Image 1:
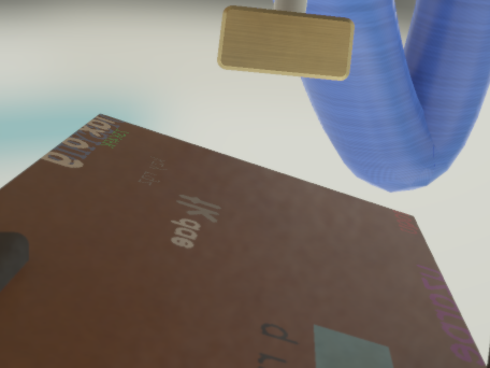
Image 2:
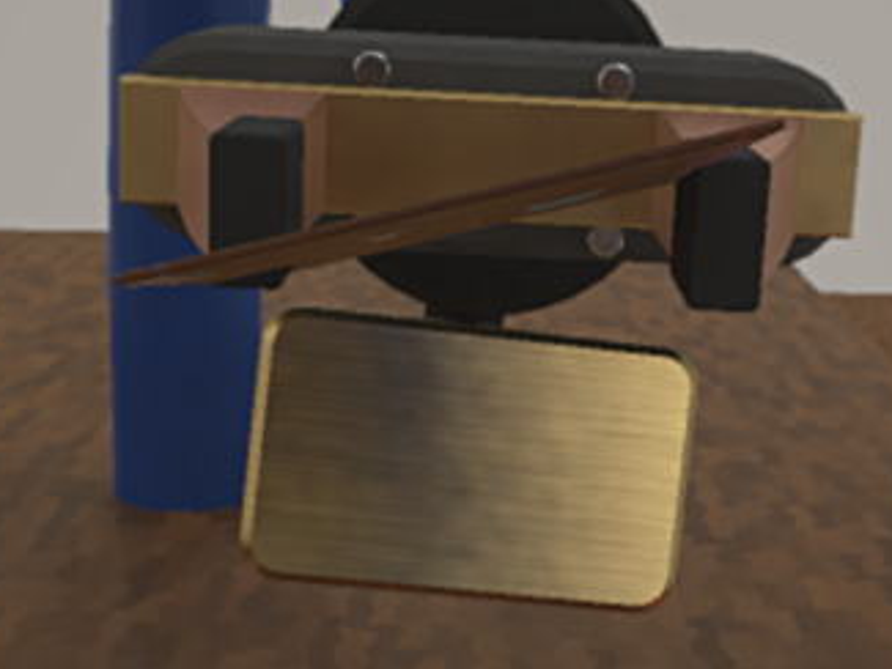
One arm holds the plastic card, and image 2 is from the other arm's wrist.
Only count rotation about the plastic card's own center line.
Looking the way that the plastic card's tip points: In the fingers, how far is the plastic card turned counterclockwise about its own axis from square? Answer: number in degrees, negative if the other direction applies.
-16.0
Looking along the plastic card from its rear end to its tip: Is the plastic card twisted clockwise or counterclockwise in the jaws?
clockwise
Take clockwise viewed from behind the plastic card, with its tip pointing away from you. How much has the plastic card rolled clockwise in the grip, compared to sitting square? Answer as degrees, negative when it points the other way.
16.0
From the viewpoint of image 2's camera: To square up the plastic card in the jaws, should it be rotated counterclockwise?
no
